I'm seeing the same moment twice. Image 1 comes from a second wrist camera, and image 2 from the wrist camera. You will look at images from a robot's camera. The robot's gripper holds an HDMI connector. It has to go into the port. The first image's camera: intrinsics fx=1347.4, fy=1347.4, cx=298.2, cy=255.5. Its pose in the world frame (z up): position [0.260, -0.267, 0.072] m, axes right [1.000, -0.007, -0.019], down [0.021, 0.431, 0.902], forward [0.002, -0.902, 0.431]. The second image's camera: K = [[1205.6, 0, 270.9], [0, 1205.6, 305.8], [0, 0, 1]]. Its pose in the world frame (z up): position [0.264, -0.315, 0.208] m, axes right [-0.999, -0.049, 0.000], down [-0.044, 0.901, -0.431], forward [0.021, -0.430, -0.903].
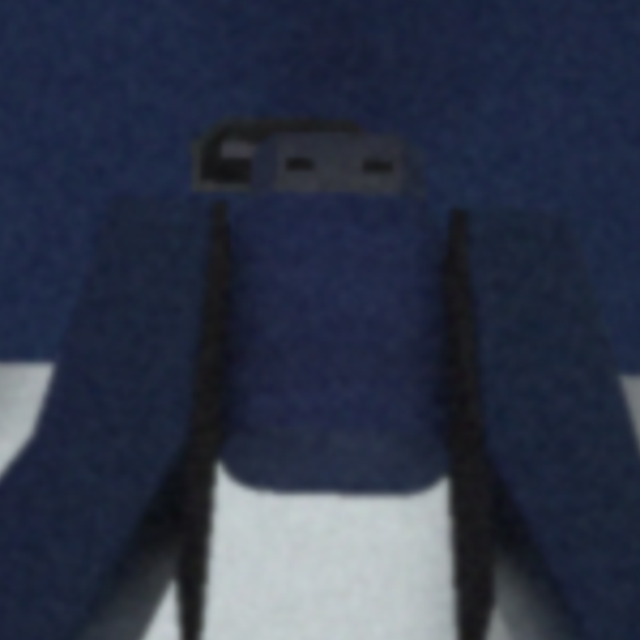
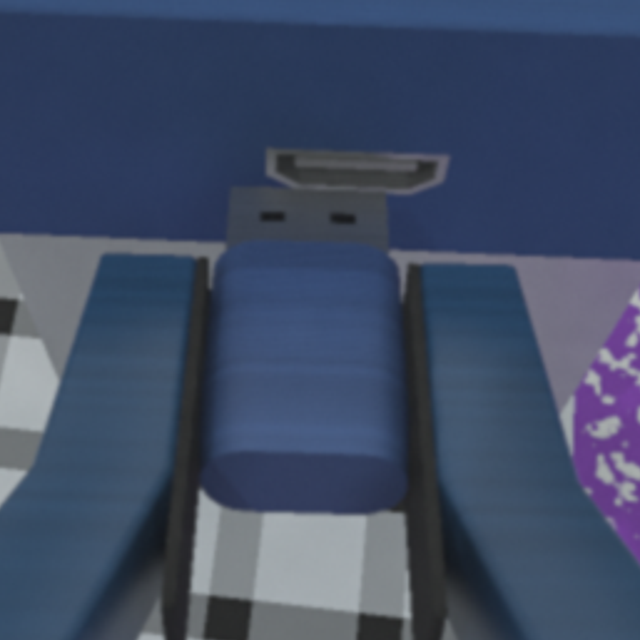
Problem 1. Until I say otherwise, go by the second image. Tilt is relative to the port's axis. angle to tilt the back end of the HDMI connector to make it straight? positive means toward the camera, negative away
-19°
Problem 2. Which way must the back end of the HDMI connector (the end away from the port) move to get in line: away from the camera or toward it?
Away from the camera
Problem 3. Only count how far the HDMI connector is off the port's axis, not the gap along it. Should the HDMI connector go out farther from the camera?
No
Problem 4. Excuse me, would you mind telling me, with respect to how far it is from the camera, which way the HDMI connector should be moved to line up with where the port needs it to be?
Nearer the camera
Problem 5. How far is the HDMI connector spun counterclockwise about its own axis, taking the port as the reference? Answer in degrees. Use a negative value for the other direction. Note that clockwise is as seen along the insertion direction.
0
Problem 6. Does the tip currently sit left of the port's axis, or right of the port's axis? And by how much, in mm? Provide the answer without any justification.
left, 4 mm
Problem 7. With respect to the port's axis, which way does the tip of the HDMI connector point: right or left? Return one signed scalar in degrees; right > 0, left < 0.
-1
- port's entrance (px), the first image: (286, 155)
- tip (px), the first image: (338, 152)
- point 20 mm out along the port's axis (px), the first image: (282, 257)
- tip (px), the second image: (307, 205)
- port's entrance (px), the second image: (355, 172)
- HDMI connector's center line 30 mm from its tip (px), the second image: (303, 467)
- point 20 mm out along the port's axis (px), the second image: (350, 374)
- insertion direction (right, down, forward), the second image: [0.05, -0.90, 0.43]
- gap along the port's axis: 3 mm
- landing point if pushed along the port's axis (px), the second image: (308, 179)
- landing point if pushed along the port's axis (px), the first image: (337, 139)
